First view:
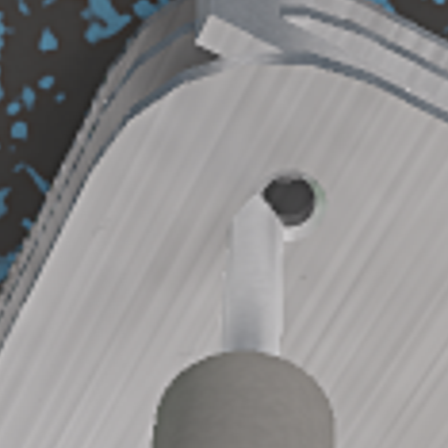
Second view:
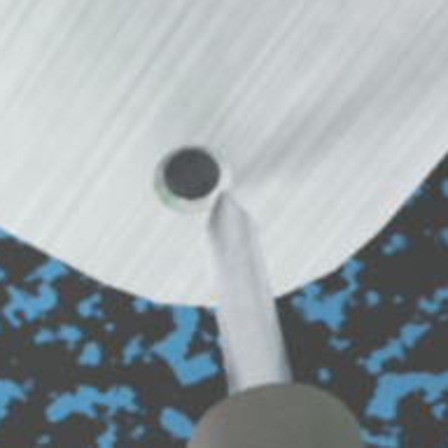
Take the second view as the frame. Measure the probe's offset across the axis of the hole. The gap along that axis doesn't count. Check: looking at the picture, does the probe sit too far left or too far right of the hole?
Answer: Too far right
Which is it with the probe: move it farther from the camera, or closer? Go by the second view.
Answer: Move it closer to the camera, 1.5 mm.
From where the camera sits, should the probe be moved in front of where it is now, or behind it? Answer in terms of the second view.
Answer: in front
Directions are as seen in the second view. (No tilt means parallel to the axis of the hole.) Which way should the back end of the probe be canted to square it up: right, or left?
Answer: It should be canted left.
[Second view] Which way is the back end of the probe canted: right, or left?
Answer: It's canted right.
